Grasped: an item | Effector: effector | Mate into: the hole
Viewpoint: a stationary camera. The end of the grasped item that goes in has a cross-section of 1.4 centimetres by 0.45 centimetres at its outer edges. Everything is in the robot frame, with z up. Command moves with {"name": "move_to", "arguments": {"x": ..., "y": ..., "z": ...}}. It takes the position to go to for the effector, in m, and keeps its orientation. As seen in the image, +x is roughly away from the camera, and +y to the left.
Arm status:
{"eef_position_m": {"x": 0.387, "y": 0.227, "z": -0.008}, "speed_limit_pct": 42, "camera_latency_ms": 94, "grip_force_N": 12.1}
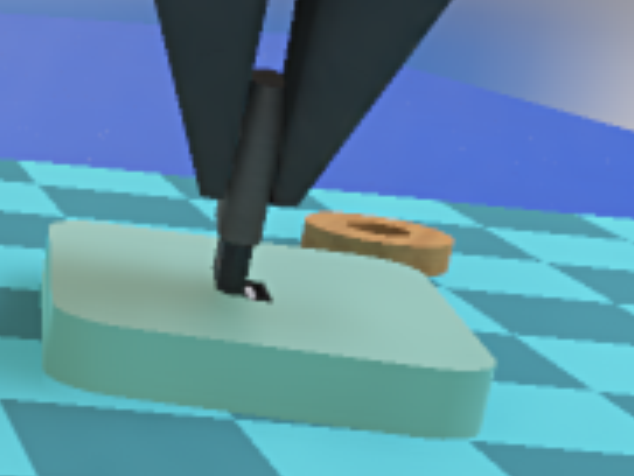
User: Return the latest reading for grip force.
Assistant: 12.1 N

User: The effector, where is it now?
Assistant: {"x": 0.387, "y": 0.227, "z": -0.008}
